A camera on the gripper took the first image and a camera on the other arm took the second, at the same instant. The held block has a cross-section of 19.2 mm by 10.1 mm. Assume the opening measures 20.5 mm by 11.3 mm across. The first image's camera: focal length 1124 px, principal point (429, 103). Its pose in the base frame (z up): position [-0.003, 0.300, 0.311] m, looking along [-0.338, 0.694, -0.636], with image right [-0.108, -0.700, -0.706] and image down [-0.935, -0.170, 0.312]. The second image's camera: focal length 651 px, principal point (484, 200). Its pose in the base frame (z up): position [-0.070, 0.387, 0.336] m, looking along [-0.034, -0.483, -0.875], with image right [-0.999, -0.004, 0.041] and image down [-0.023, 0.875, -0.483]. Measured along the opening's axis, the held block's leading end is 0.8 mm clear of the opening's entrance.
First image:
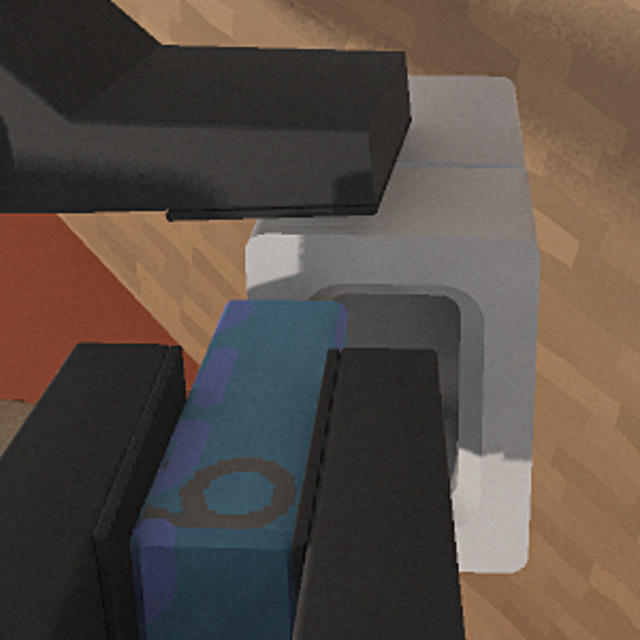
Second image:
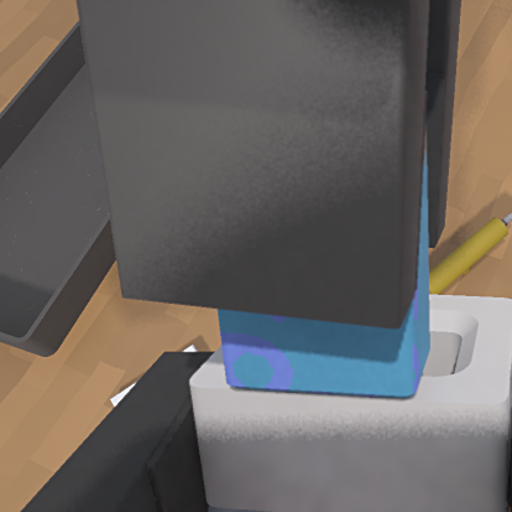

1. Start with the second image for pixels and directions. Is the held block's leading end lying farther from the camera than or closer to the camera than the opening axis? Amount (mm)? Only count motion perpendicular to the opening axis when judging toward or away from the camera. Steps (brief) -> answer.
The second image: leading end at (333, 369), opening at (371, 336)
The first image: leading end at (290, 397), opening at (393, 412)
Let g be the gap along the axis, d the offset away from the second image's camera, and s the offset to the right in the second image
s ≈ -4.3 mm
In the second image it looks -3.1 mm out along the axis: 0.88 g + 0.48 d + 0.01 s = -3.1
In the first image it looks -8.8 mm across the axis (right is positive): 0.92 d + 0.38 s = -8.8
Solving: g = 0.8 mm, d = -7.8 mm
=> 7.8 mm closer
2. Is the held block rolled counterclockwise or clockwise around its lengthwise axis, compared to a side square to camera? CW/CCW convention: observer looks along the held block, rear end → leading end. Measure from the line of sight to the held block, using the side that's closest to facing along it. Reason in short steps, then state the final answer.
Across its leading end, its midline runs from (251, 365) to (417, 374)
Square to the camera, that would run from (244, 381) to (417, 359)
So it's rolled about 20° clockwise
=> Clockwise
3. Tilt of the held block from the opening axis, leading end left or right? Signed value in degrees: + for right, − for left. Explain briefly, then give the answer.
Leading end at (333, 369)
10 mm back along its center line: (327, 282)
If it were straight, that would be at (327, 281)
The difference has a component of 0.0 px right
At about 10.26 px/mm, that's 0.0 / 10.26 = 0.0 mm
Its rear end leans asin(0.0 / 10) = 0° that way
=> 0
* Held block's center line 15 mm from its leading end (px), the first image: (259, 515)
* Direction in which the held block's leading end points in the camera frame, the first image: [0.03, -0.32, 0.95]
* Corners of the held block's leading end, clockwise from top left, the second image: (268, 344), (424, 352), (408, 398), (233, 388)
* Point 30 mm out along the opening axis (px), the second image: (359, 78)
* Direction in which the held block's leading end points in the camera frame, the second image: [-0.01, 0.95, 0.30]
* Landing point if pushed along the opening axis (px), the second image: (334, 376)
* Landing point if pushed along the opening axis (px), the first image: (291, 391)
